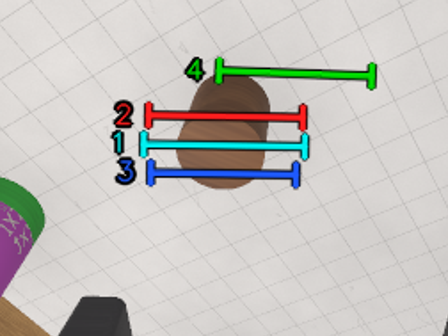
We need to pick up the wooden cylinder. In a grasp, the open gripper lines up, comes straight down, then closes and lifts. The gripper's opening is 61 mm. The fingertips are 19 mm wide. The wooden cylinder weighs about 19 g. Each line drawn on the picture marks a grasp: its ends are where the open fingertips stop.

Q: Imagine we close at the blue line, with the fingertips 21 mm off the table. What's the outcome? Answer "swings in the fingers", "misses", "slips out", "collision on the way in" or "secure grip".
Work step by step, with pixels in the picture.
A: Open fingertips: (150, 172) and (295, 174)
Way in: clear.
The fingers overlap it by 17 mm from their tips.
They meet a corner or a slope.
That's too steep for friction to hold.
Answer: slips out
